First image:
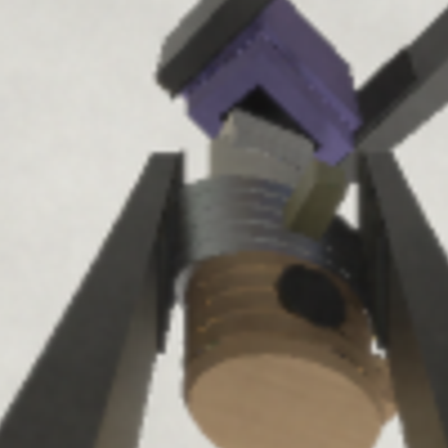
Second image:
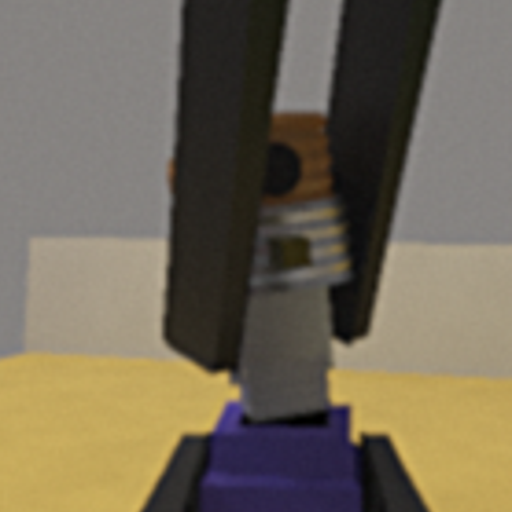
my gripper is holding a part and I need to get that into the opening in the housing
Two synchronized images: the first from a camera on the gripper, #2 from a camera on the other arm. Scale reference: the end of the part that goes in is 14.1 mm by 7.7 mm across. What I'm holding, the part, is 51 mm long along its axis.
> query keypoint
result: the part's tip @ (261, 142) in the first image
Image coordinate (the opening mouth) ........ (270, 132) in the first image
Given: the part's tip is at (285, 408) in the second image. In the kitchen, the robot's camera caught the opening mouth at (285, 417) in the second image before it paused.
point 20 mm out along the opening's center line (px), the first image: (271, 205)
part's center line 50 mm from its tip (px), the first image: (285, 409)
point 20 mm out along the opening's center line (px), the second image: (285, 300)
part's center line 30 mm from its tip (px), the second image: (269, 236)
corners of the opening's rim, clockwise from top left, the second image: (245, 408), (329, 410), (327, 427), (239, 424)
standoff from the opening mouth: 0.9 mm
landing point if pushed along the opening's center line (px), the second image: (285, 413)
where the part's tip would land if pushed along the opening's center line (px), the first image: (261, 139)

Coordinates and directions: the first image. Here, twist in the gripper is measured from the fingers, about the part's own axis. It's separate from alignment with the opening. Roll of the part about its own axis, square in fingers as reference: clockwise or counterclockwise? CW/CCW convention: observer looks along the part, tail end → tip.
clockwise

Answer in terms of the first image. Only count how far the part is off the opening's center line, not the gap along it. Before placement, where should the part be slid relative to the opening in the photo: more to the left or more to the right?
It should be slid more to the right.

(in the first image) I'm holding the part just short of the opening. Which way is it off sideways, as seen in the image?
Left.

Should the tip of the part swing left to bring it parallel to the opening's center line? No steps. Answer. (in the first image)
no

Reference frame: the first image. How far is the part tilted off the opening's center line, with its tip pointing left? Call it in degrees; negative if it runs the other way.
+3

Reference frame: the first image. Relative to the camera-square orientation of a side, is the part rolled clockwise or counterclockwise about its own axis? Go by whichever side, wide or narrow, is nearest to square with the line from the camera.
clockwise

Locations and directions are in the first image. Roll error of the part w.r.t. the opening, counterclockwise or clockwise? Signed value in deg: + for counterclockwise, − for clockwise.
+21

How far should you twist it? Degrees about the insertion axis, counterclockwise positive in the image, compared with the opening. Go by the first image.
-21

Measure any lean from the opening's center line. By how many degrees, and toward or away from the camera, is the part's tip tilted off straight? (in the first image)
5 degrees, toward the camera.

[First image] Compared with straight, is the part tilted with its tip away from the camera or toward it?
It's tilted with its tip toward the camera.
